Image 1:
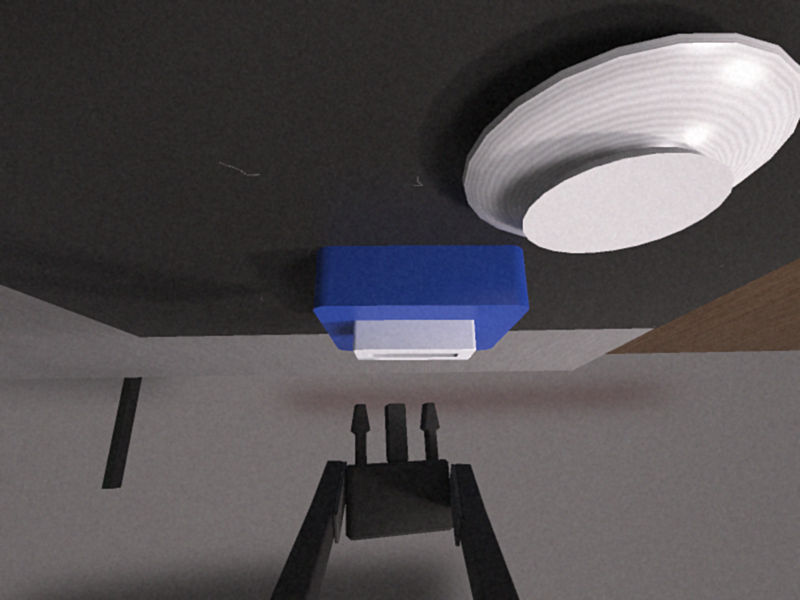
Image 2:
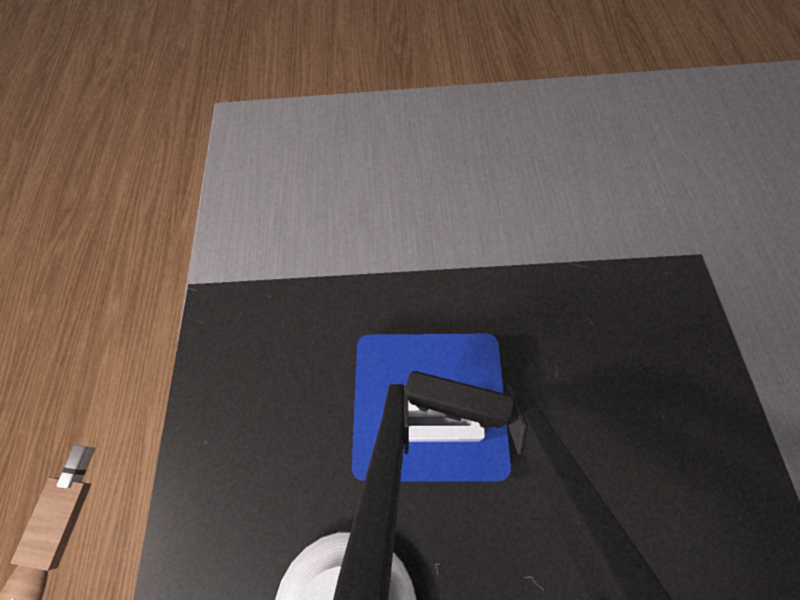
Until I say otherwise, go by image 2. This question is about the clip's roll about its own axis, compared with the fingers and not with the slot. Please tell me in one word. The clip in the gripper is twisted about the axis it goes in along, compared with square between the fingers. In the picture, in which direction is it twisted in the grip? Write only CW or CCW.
CW

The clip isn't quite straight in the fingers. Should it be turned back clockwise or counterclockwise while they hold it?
It should be turned back counterclockwise, 16 degrees.

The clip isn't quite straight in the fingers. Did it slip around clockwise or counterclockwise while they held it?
It slipped around clockwise, 16 degrees.

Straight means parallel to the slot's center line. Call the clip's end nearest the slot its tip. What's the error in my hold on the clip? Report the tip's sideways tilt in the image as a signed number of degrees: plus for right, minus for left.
3°

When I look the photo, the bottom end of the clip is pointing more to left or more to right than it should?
right

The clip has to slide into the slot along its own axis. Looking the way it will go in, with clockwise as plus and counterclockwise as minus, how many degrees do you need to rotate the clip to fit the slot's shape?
-16°

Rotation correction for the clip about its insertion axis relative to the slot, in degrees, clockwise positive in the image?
-16

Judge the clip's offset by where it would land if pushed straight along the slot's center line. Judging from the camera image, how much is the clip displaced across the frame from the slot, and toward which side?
7.7 mm toward the right

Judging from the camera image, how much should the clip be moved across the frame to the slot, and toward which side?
7.7 mm toward the left

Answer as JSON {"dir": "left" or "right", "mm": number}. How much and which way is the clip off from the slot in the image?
{"dir": "right", "mm": 7.7}
